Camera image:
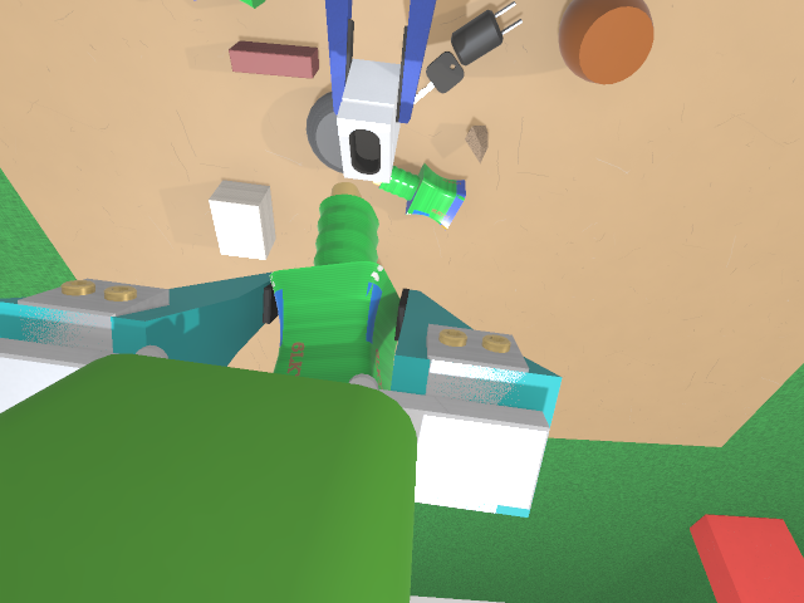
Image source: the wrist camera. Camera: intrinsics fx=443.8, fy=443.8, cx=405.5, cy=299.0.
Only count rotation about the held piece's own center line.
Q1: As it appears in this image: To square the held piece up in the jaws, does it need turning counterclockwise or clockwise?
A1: clockwise
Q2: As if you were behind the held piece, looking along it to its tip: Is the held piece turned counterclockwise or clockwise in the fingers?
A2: counterclockwise
